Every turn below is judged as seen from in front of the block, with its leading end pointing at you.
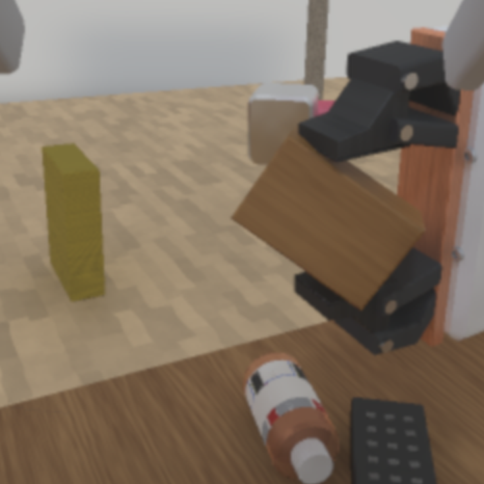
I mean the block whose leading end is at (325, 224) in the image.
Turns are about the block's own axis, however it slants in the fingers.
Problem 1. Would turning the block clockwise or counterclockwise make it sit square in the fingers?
counterclockwise
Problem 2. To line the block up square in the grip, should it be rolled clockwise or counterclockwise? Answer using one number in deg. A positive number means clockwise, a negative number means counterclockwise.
-32
